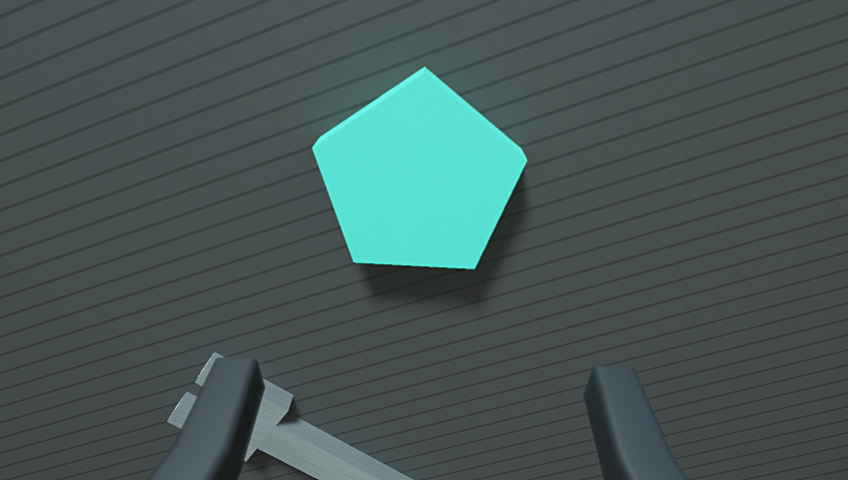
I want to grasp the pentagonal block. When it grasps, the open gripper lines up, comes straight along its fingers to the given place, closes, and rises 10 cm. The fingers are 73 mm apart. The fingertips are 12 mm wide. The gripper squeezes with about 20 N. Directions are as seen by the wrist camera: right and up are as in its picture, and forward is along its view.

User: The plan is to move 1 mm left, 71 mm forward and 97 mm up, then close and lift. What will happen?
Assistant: It slips out as the fingers close.
